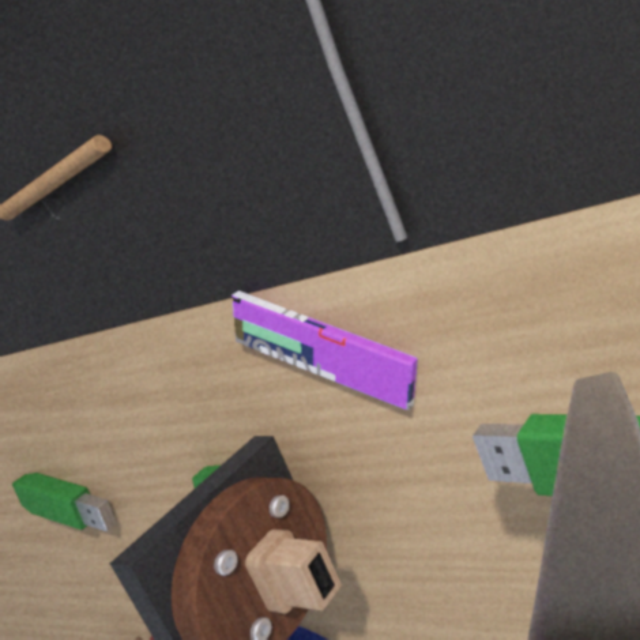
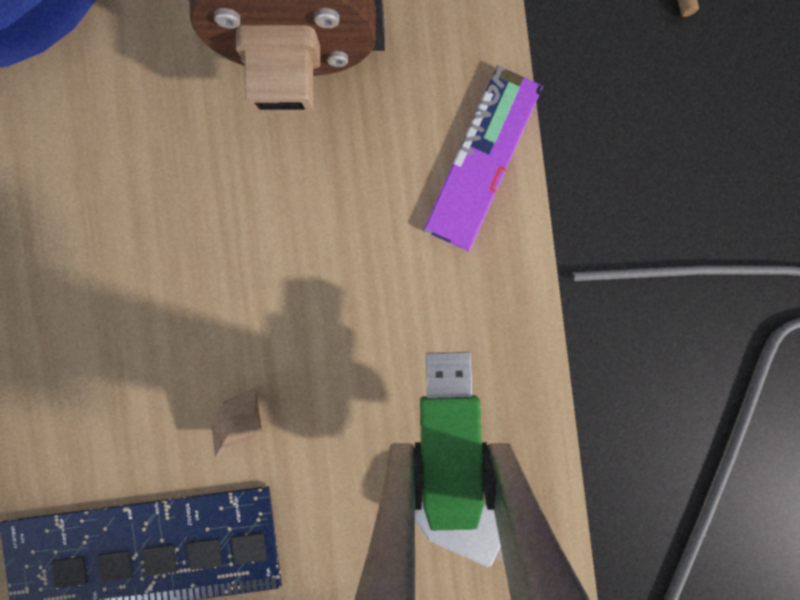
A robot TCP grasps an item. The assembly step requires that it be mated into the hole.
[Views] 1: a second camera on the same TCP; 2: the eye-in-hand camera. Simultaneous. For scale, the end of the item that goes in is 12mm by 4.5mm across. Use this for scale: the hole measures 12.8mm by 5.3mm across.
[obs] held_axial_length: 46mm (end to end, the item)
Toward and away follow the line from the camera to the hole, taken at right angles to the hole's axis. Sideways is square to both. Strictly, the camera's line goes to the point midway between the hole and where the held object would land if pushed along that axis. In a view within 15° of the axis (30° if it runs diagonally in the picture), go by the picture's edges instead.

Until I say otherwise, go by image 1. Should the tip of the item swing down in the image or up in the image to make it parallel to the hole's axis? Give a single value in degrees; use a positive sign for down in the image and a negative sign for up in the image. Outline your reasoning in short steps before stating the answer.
Tip at [484, 451]
10 mm back along its center line: [524, 453]
If it were straight, that would be at [525, 452]
The difference has a component of 1.2 px down in the image
At about 4.98 px/mm, that's 1.2 / 4.98 = 0.2 mm
Its back end leans asin(0.2 / 10) = 1° that way, so its tip points up in the image
So: 1
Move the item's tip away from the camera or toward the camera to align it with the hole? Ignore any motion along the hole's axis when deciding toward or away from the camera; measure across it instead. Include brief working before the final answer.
Image 1: tip at [484, 451], hole at [321, 575]
Image 2: tip at [447, 352], hole at [280, 106]
Let g be the gap along the axis, d the offset away from image 1's camera, and s the offset downward in image 1
s ≈ -30.4 mm
In image 1 it looks 27.1 mm out along the axis: 0.75 g + 0.66 d + 0.06 s = 27.1
In image 2 it looks 43.0 mm across the axis (right is positive): -0.54 d - 0.84 s = 43.0
Solving: g = 67.0 mm, d = -32.3 mm
So: Away
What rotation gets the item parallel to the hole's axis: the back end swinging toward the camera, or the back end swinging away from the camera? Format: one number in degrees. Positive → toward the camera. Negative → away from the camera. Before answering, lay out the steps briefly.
If it were straight, the item would be seen about 60° from end-on
It's seen about 57° from end-on
Its back end leans 60 - 57 = 3° toward the camera, so its tip points away from the camera
So: -3
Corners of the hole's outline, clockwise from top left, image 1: [319, 550], [335, 585], [323, 601], [307, 565]
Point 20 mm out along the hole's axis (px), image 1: [379, 583]
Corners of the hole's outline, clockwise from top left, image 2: [253, 102], [302, 102], [305, 109], [259, 109]
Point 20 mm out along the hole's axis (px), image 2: [281, 180]
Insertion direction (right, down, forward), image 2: [-0.01, -1.00, -0.01]
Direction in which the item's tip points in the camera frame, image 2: [-0.03, -1.00, 0.04]
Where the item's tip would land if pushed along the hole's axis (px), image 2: [445, 104]
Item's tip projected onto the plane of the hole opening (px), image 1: [258, 446]
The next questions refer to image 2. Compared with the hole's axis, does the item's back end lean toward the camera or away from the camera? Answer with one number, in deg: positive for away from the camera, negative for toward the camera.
-3
